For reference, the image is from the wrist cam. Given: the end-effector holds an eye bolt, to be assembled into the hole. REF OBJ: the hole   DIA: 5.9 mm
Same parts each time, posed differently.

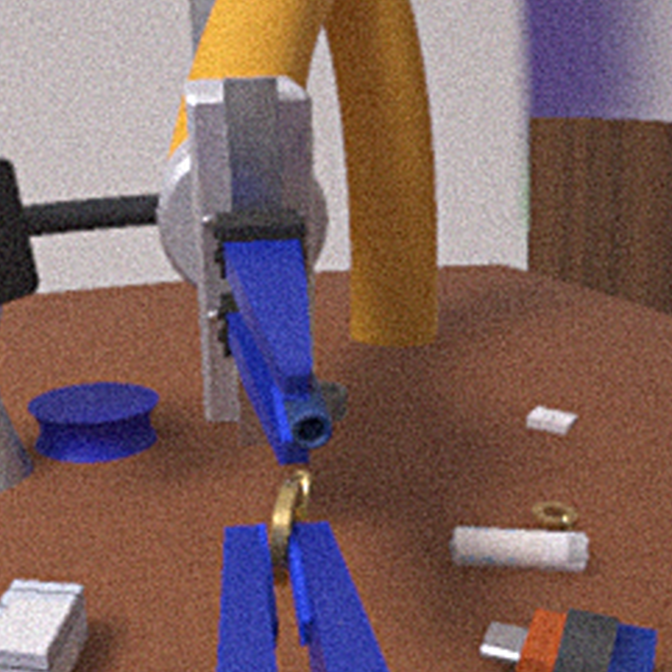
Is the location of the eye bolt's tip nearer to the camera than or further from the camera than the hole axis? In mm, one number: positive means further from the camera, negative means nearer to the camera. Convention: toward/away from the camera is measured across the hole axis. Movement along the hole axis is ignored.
4.1
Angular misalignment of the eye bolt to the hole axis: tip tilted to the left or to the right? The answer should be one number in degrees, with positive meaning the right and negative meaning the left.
17
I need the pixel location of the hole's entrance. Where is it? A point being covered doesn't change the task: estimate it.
x=312, y=431

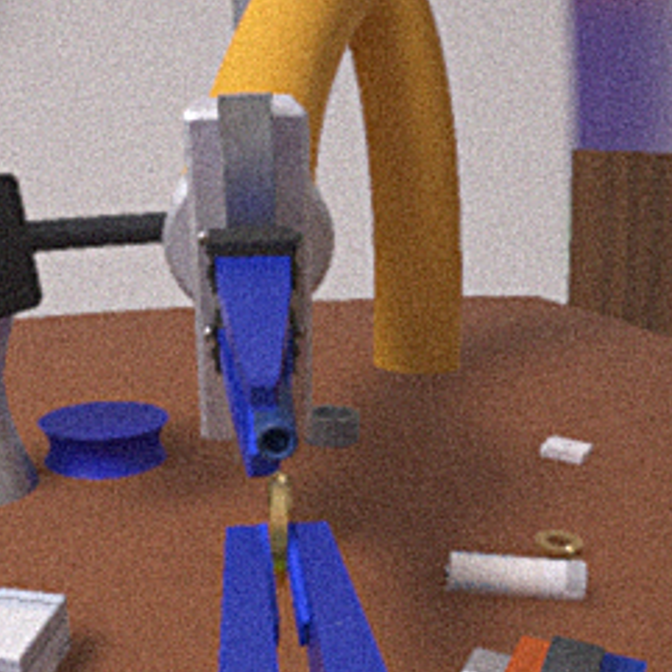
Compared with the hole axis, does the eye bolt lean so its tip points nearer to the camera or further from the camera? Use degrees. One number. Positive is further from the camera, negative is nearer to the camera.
-4
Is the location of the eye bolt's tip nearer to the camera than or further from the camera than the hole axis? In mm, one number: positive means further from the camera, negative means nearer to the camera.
4.5
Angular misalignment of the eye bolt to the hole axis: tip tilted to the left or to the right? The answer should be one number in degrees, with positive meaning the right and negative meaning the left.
3
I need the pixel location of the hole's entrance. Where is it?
x=276, y=443

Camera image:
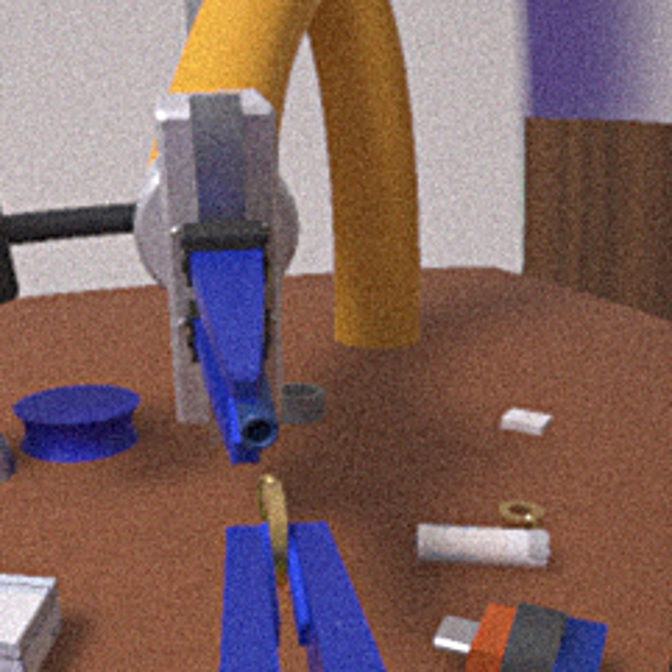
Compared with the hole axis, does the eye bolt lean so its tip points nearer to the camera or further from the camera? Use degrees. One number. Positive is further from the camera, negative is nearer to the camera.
0
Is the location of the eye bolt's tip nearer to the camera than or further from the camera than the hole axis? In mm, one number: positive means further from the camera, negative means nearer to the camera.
0.0
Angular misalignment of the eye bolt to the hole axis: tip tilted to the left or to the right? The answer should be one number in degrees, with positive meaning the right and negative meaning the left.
0
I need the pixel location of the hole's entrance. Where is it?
x=259, y=433

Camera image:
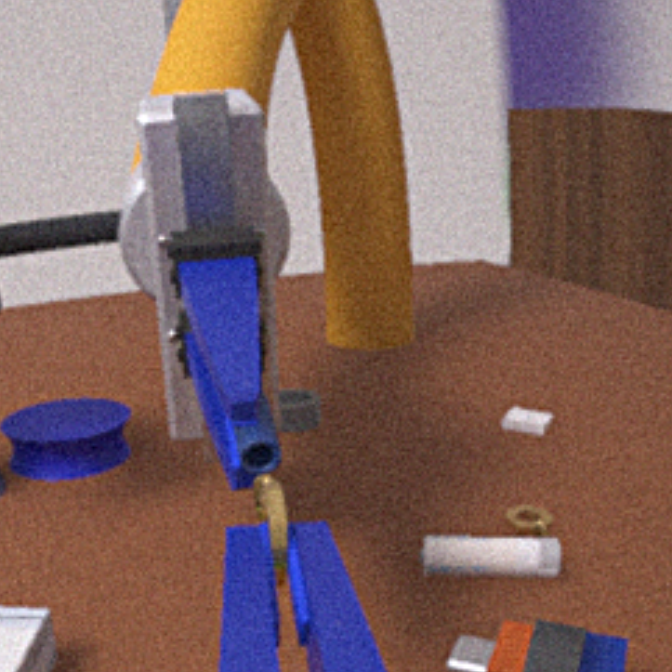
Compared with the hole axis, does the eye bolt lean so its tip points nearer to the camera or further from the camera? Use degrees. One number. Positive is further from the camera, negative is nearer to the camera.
-1
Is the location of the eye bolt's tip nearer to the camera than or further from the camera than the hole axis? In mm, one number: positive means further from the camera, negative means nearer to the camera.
1.6
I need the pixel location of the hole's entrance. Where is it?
x=260, y=457

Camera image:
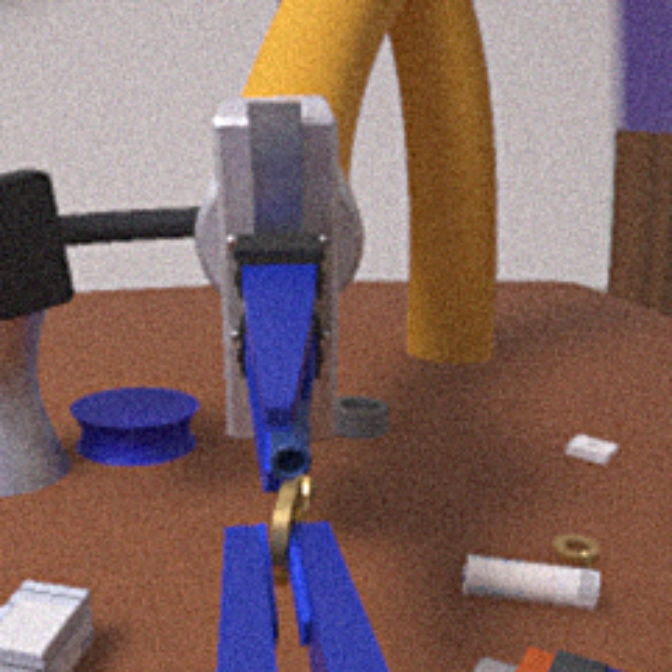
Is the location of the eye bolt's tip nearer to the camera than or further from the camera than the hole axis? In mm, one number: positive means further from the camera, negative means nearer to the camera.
-2.0
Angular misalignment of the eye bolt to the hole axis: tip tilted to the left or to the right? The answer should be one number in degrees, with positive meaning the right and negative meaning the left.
11
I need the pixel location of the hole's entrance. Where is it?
x=290, y=463

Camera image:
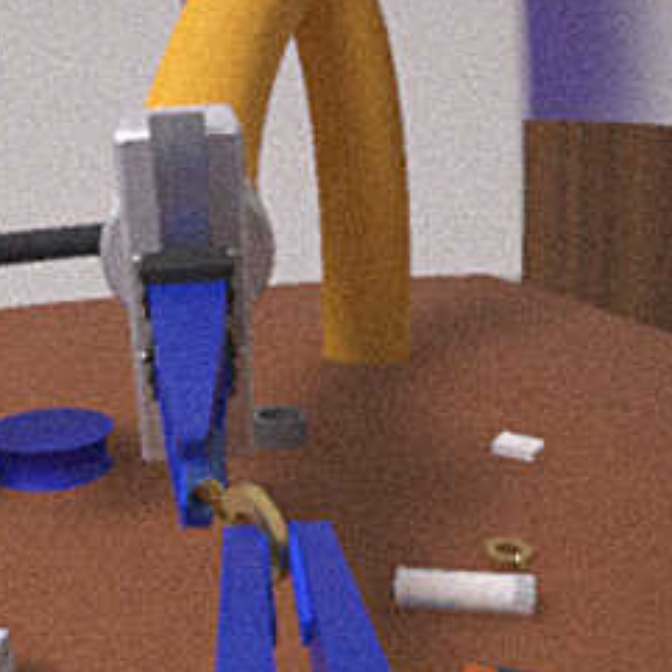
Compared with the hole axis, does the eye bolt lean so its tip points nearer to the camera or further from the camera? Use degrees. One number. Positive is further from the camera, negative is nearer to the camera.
-6
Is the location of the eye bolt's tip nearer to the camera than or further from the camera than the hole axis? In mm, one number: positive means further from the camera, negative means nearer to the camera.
-4.5
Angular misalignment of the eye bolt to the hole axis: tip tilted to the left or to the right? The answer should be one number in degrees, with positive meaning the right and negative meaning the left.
-30
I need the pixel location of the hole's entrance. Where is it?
x=207, y=498
